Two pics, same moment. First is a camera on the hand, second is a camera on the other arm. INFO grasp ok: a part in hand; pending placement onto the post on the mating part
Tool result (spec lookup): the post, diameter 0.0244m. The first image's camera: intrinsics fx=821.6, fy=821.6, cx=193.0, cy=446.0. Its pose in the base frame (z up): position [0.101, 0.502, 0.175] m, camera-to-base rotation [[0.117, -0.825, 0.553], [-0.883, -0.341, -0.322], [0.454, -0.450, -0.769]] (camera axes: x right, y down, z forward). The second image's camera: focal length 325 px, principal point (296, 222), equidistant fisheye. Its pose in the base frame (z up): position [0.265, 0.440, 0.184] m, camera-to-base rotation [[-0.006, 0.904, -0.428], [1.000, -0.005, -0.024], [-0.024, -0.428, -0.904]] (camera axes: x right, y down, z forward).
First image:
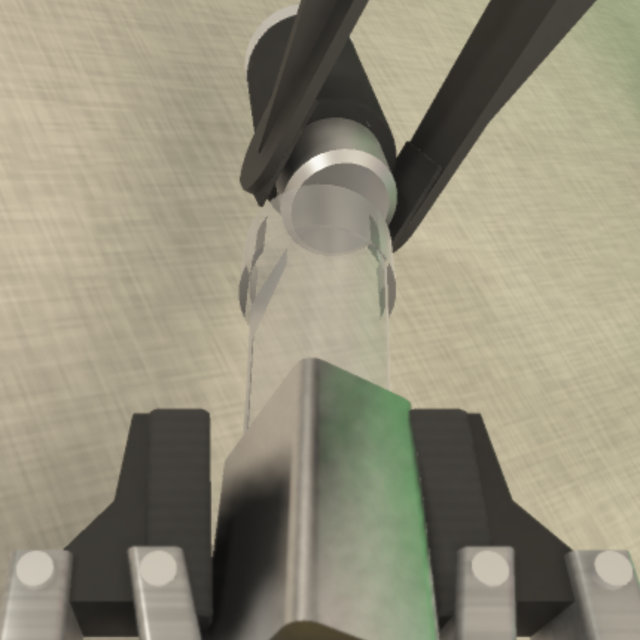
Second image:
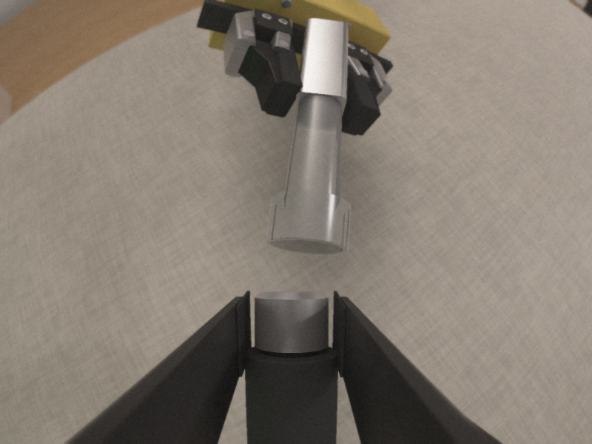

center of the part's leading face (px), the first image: (316, 251)
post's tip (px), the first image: (339, 209)
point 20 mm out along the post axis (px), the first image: (353, 259)
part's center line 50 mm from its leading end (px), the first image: (314, 420)
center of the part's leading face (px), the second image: (306, 247)
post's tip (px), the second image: (291, 291)
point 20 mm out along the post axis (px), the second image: (291, 231)
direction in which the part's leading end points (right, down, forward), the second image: [-0.10, 0.96, -0.24]
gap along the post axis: 15.1 mm
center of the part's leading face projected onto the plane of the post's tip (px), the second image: (306, 291)
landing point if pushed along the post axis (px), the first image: (308, 215)

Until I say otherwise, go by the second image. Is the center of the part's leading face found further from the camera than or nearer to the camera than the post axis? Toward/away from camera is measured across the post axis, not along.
further

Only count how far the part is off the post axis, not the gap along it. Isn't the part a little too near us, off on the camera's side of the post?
No

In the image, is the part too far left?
No

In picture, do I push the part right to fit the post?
No

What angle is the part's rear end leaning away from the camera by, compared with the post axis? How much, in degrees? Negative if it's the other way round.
4

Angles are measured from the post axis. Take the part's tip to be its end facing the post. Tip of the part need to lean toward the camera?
No

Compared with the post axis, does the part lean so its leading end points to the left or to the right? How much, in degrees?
left, 6 degrees

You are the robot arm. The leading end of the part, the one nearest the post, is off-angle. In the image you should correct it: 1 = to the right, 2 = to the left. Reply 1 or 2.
1
